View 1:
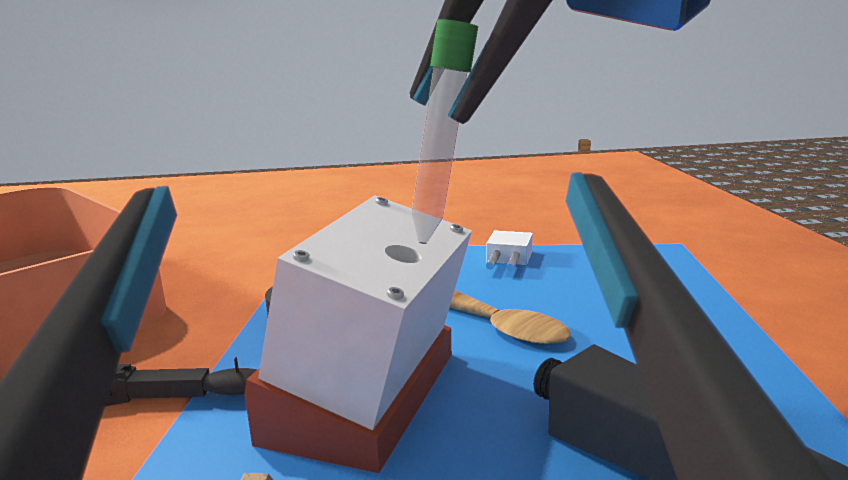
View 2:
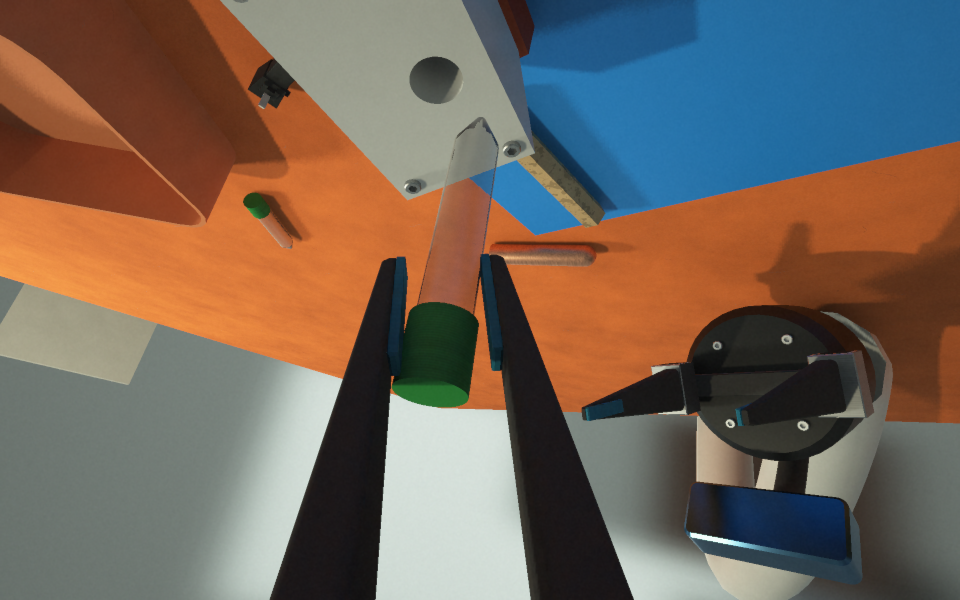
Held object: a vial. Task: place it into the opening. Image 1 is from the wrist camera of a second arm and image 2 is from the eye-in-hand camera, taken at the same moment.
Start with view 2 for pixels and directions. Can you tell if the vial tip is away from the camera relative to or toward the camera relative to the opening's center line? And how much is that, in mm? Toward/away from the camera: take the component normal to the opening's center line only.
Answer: away, 4.1 mm
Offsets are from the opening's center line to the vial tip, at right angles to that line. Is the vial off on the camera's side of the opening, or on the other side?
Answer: the other side
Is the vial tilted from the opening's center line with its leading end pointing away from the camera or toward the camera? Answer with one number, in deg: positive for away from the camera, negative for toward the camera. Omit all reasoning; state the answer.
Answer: +5
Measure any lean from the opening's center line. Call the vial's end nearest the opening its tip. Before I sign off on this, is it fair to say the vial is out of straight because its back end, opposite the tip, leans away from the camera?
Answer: No
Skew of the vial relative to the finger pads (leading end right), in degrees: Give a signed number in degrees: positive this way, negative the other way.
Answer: +11
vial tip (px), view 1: (422, 243)
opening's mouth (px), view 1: (403, 253)
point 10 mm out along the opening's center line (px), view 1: (409, 229)
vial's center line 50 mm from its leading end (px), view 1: (446, 93)
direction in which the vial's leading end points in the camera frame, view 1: [-0.15, 0.96, 0.23]
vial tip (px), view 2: (480, 121)
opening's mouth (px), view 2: (436, 81)
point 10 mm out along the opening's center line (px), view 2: (437, 109)
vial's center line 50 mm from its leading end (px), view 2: (450, 287)
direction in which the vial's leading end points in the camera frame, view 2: [0.12, -0.84, 0.53]
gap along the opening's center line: 10.4 mm
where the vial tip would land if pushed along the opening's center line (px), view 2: (478, 93)
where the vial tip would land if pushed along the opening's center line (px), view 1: (415, 269)
